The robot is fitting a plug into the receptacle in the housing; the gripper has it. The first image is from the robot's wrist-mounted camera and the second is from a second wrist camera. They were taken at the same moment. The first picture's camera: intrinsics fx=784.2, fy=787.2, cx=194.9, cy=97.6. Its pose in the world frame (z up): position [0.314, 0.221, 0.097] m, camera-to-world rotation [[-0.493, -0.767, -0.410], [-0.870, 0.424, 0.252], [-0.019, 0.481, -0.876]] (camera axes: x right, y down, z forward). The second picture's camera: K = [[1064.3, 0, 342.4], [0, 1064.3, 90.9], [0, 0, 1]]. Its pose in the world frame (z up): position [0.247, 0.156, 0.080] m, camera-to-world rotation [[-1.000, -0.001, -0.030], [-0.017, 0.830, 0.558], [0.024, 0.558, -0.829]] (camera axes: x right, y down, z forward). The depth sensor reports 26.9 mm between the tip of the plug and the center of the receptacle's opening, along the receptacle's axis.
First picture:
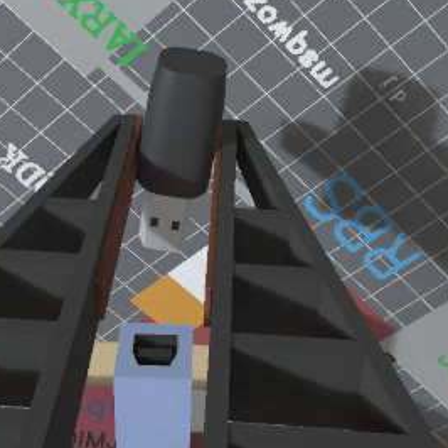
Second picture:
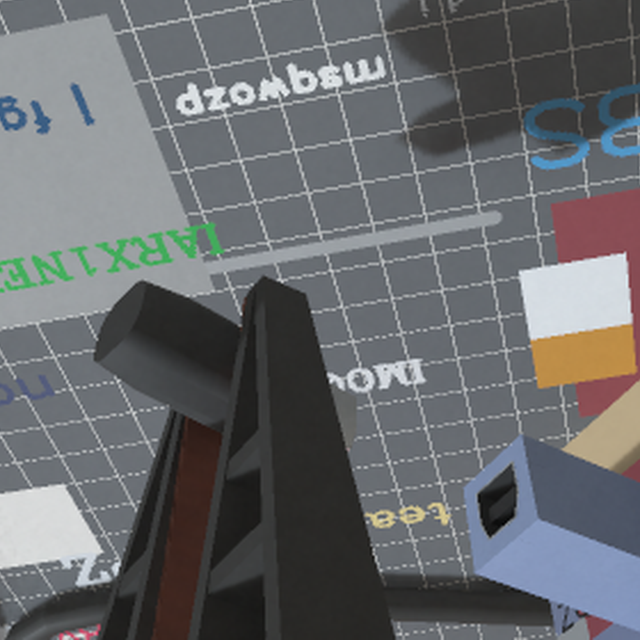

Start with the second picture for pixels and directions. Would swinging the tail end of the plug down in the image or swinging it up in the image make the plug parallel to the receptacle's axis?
Down

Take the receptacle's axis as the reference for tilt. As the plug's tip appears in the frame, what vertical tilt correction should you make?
Tip tilted up

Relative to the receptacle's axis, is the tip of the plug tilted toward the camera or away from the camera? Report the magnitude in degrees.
Away, 5°

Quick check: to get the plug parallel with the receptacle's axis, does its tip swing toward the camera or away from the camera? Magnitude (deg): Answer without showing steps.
Toward, 5°

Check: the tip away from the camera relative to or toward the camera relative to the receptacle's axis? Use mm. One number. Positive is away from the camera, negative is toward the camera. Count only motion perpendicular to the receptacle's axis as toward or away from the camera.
-1.2

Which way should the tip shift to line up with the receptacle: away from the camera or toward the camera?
Away
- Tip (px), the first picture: (162, 237)
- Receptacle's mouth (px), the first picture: (154, 349)
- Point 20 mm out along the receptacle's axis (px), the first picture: (154, 267)
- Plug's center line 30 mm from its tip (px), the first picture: (189, 82)
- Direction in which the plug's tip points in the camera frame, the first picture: [-0.16, 0.87, 0.47]
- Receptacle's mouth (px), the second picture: (498, 502)
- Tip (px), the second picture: (338, 436)
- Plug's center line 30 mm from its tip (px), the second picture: (144, 334)
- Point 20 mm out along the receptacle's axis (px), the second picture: (377, 456)
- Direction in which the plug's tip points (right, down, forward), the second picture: [0.77, 0.52, 0.36]
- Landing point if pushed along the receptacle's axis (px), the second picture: (504, 499)
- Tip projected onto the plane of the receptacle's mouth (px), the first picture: (161, 351)

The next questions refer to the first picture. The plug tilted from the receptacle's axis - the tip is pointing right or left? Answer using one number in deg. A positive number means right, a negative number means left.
-8

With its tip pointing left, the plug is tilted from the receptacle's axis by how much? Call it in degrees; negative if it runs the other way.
+8
